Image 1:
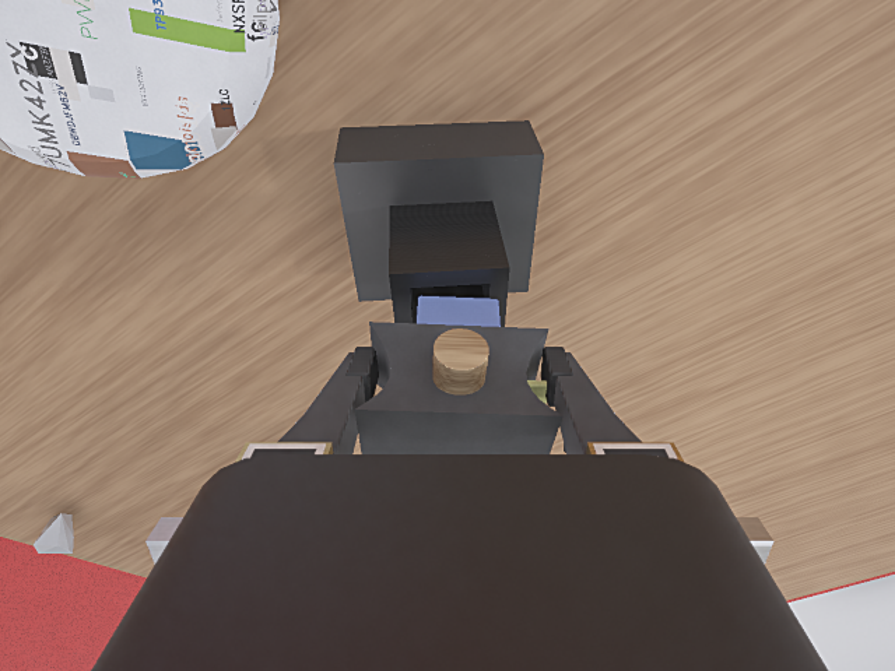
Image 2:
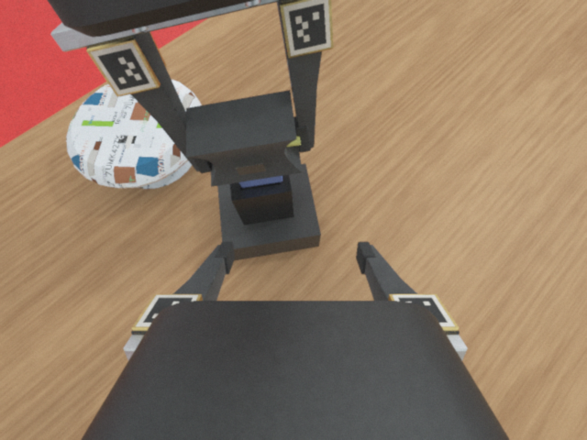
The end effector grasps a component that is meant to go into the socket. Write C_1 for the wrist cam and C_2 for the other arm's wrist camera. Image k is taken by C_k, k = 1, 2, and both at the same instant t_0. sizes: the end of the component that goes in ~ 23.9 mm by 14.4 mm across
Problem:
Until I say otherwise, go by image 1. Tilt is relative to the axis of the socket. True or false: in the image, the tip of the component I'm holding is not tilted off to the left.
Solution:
True
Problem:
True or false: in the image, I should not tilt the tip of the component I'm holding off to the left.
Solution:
False
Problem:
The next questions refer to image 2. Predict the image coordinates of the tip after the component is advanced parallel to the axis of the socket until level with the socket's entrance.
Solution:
(262, 177)
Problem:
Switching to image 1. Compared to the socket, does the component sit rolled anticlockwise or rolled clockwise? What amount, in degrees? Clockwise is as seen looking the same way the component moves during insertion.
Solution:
3° clockwise
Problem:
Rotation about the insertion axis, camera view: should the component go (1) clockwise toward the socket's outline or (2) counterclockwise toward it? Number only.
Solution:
2
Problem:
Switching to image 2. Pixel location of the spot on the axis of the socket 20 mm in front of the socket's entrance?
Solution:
(253, 156)
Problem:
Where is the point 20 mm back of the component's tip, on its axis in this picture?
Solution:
(253, 155)
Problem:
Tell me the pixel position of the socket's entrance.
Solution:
(259, 176)
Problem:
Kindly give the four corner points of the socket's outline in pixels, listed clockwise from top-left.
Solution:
(237, 169), (277, 163), (280, 184), (240, 190)
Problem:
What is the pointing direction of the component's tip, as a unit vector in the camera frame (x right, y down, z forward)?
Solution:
[0.10, 0.30, 0.95]
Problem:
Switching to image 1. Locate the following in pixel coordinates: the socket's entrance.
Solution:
(450, 304)
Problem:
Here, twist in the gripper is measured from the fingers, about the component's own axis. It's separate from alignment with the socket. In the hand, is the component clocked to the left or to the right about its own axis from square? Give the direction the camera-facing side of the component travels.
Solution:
Right
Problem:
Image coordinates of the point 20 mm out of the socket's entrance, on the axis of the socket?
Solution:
(455, 350)
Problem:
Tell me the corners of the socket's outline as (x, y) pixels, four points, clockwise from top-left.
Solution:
(409, 288), (489, 283), (488, 319), (412, 324)
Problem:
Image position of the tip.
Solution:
(457, 313)
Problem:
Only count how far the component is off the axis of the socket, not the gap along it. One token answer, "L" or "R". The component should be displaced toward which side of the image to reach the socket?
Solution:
L
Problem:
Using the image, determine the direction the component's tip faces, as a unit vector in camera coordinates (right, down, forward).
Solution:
[0.00, -0.73, 0.69]
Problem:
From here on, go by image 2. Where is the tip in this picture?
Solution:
(261, 174)
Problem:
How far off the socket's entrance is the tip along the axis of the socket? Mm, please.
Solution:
3.6 mm
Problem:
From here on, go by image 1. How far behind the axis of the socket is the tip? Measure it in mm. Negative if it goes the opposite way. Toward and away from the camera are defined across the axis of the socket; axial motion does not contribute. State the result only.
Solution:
1.0
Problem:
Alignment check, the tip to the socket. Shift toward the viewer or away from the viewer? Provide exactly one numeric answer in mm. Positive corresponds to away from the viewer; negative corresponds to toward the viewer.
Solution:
-1.0
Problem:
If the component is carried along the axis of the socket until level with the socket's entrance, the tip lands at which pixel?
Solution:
(456, 306)
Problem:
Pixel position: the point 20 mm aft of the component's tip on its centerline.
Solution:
(457, 363)
